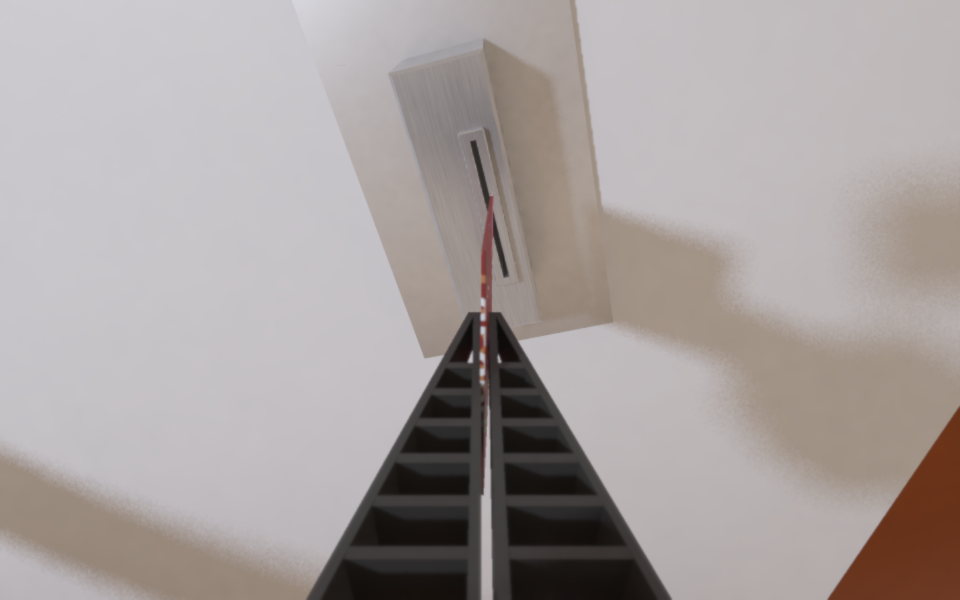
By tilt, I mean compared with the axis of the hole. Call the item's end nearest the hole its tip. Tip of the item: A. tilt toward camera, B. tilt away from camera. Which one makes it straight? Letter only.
A
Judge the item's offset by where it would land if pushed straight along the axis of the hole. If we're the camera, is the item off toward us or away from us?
away from us
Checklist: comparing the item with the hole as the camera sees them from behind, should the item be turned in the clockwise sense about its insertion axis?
No
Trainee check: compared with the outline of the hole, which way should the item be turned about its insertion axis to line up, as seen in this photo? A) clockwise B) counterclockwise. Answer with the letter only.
B
